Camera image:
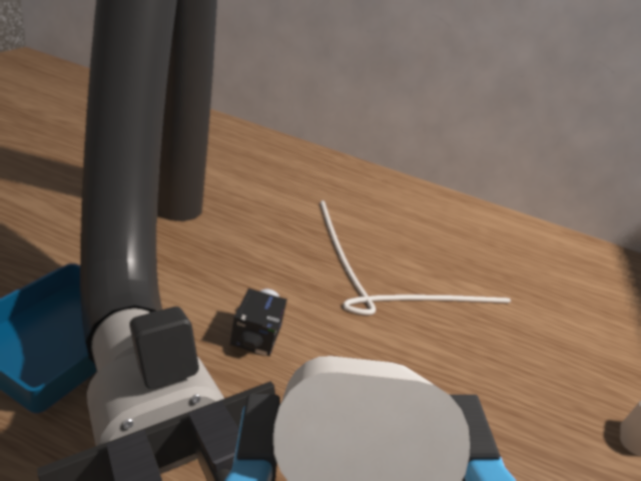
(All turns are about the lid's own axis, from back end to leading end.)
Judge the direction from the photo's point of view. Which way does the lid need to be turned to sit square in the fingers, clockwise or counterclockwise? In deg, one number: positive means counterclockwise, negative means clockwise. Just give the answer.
6
